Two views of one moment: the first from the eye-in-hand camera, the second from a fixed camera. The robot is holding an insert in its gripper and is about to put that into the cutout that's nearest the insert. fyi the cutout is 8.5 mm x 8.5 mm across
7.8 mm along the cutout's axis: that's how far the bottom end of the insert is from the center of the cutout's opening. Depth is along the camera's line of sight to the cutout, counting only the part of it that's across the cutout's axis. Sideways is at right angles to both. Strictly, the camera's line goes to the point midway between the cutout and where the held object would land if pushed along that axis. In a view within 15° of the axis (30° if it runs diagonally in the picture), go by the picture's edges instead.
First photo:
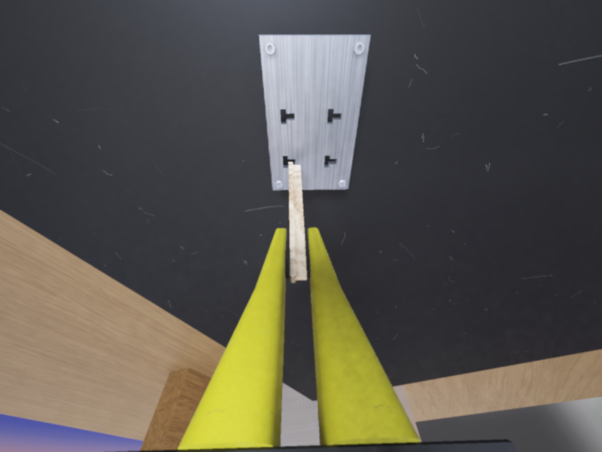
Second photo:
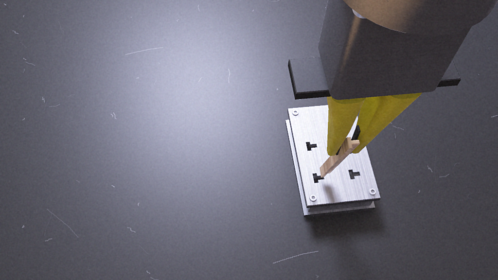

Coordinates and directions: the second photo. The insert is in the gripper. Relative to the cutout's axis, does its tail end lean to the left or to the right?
right

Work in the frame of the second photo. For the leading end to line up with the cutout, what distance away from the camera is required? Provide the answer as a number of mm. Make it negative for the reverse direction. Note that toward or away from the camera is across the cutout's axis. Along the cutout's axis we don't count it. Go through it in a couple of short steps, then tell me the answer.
The second photo: leading end at [324, 172], cutout at [318, 177]
The first photo: leading end at [294, 166], cutout at [289, 161]
Let g be the gap along the axis, d the offset away from the second photo's camera, and s the offset to the right in the second photo
s ≈ 3.2 mm
In the second photo it looks 5.5 mm out along the axis: 0.47 g + 0.88 d - 0.01 s = 5.5
In the first photo it looks 2.4 mm out along the axis: 0.38 g - 0.85 d + 0.37 s = 2.4
Solving: g = 7.9 mm, d = 2.1 mm
So: -2.1

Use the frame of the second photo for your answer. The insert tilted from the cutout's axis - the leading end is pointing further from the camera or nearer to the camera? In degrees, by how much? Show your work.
Leading end at [324, 172]
50 mm back along its center line: [341, 155]
If it were straight, that would be at [336, 138]
The difference has a component of 12.8 px nearer to the camera
At about 1.25 px/mm, that's 12.8 / 1.25 = 10.2 mm
Its tail end leans asin(10.2 / 50) = 12° that way, so its leading end points further from the camera
So: further, 12 degrees

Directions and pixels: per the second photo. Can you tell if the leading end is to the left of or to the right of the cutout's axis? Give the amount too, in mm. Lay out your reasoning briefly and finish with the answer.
Leading end at [324, 172], cutout at [318, 177]
Gap along the axis ≈ 7.8 mm
Pushed straight in, it lands at [323, 176]
Its miss has a component of 4.1 px to the right
Scale that way ≈ 1.3 px/mm
Offset = 4.1 / 1.3 = 3.2 mm
So: right, 3.2 mm
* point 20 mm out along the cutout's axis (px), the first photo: [288, 174]
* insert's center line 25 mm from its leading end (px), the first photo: [295, 192]
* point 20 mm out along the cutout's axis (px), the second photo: [322, 165]
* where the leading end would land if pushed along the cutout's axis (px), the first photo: [294, 161]
